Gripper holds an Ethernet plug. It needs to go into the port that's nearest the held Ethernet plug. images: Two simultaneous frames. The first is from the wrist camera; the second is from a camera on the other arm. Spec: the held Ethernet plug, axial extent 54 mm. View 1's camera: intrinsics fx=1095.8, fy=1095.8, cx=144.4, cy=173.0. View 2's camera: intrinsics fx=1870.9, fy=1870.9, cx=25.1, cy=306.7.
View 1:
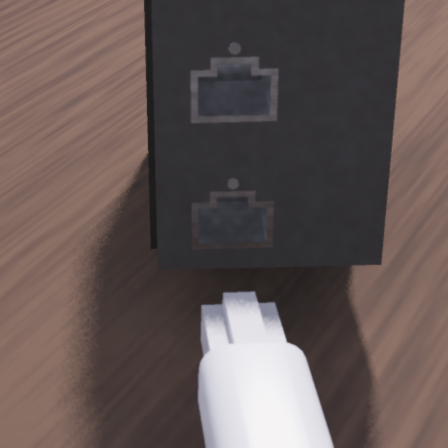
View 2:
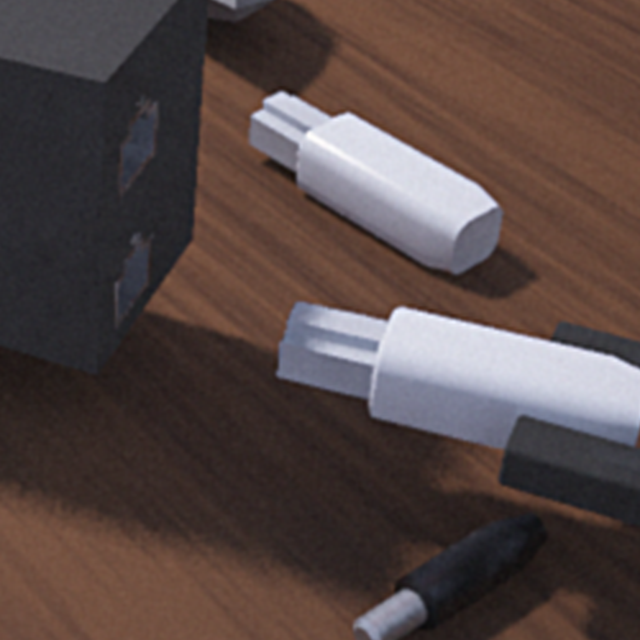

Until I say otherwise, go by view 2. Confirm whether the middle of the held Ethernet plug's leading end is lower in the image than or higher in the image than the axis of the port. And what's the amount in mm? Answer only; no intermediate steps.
Lower, 1.9 mm

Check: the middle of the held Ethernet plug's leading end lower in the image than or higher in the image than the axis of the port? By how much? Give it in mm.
Lower, 1.9 mm

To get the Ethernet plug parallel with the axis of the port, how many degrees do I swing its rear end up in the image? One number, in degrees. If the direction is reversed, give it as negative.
-2

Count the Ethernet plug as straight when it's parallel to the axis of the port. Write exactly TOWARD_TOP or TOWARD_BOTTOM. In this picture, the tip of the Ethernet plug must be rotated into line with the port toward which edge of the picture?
TOWARD_TOP

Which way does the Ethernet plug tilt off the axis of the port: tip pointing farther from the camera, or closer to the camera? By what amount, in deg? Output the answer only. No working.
Closer, 3°

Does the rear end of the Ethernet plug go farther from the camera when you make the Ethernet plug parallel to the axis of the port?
No
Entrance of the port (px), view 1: (232, 225)
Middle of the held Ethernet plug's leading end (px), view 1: (237, 320)
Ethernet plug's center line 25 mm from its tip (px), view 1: (261, 425)
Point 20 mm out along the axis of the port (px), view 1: (241, 287)
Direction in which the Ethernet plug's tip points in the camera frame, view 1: [-0.06, -0.47, 0.88]
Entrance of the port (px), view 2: (132, 282)
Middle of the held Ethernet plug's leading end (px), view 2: (288, 338)
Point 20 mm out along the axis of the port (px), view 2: (249, 315)
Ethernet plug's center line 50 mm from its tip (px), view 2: (613, 416)
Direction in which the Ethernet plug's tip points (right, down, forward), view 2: [-0.93, -0.23, 0.30]
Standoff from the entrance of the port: 27.0 mm
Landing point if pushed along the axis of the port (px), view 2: (129, 293)
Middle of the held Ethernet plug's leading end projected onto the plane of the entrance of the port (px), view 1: (226, 232)

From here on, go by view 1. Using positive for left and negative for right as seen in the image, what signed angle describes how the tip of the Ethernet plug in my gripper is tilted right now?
4°
